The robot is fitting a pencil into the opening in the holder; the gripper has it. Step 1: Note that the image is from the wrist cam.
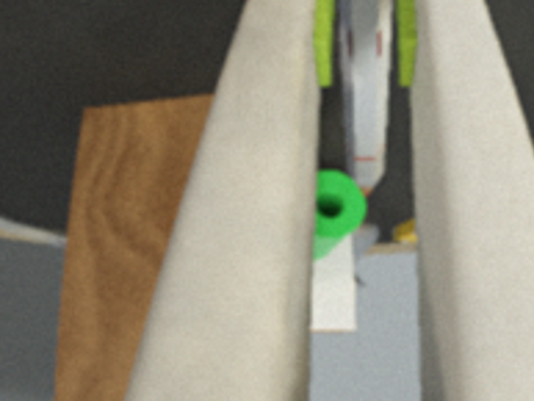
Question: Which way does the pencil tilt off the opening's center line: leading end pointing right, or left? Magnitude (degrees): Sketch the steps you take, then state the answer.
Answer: Leading end at [365, 195]
50 mm back along its center line: [365, 111]
If it were straight, that would be at [417, 135]
The difference has a component of 49.9 px left
At about 4.17 px/mm, that's 49.9 / 4.17 = 12.0 mm
Its rear end leans asin(12.0 / 50) = 14° that way, so its leading end points right
Final answer: 14° right

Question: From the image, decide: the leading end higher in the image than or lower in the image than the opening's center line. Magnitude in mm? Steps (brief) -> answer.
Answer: Leading end at [365, 195], opening at [329, 204]
Gap along the axis ≈ 40.9 mm
Pushed straight in, it lands at [336, 226]
Its miss has a component of 21.2 px down in the image
Scale that way ≈ 2.65 px/mm
Offset = 21.2 / 2.65 = 8.0 mm
Final answer: 8.0 mm lower

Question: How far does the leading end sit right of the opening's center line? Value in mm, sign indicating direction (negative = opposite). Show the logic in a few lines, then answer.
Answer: Leading end at [365, 195], opening at [329, 204]
Gap along the axis ≈ 40.9 mm
Pushed straight in, it lands at [336, 226]
Its miss has a component of 7.4 px right
Scale that way ≈ 2.8 px/mm
Offset = 7.4 / 2.8 = 2.6 mm
Final answer: 2.6

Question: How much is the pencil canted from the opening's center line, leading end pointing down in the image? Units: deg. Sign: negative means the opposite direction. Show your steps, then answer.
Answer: Leading end at [365, 195]
50 mm back along its center line: [365, 111]
If it were straight, that would be at [417, 135]
The difference has a component of 22.8 px up in the image
At about 3.91 px/mm, that's 22.8 / 3.91 = 5.8 mm
Its rear end leans asin(5.8 / 50) = 7° that way, so its leading end points down in the image
Final answer: 7

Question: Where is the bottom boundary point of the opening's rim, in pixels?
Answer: [329, 217]

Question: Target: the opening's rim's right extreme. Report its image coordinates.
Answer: [343, 205]

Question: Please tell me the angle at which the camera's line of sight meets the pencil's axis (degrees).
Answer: 23

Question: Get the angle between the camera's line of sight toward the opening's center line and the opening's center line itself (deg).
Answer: 19
